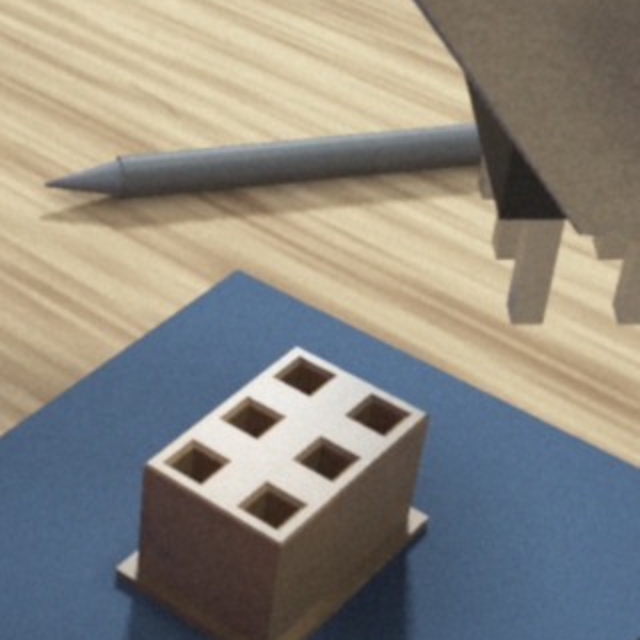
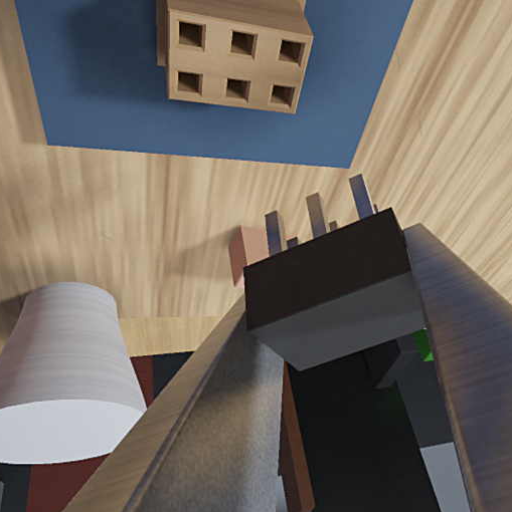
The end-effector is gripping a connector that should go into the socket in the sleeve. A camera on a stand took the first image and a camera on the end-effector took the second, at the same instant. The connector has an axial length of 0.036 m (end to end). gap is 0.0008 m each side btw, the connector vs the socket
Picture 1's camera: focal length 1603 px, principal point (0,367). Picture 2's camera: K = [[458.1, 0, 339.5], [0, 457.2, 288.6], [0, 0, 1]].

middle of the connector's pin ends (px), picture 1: (559,250)
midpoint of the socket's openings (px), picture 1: (289,437)
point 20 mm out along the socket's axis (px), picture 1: (305,318)
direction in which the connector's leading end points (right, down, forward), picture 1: [0.06, 0.74, 0.67]
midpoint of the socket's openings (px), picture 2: (239,68)
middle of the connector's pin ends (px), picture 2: (323,213)
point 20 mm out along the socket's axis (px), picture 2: (250,115)
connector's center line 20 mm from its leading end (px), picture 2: (336,270)
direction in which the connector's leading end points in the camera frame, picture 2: [-0.17, -0.80, 0.57]
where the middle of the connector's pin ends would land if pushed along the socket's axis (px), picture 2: (302,145)
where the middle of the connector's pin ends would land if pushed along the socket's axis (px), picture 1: (513,430)

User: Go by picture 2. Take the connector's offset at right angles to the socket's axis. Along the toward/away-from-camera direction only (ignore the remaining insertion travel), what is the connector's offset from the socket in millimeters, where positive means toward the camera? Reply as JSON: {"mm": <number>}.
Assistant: {"mm": -27.9}

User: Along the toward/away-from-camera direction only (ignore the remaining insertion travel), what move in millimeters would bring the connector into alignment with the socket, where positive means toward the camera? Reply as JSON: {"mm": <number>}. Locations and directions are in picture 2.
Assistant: {"mm": 27.9}

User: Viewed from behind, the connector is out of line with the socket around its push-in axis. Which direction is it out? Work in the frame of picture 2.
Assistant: Counterclockwise

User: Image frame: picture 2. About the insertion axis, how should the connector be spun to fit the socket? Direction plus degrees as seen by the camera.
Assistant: CW 38.9°

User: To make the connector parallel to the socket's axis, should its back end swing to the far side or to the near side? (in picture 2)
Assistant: far side

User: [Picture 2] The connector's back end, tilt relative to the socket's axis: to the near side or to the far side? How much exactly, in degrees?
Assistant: 1.8° to the near side

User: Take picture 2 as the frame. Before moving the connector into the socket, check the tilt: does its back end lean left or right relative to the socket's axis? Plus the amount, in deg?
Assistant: 4.1° left

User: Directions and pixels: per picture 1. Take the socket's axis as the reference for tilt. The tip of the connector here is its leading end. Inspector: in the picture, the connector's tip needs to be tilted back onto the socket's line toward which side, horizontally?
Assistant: Left

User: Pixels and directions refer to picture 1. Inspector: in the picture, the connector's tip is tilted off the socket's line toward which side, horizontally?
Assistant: Right
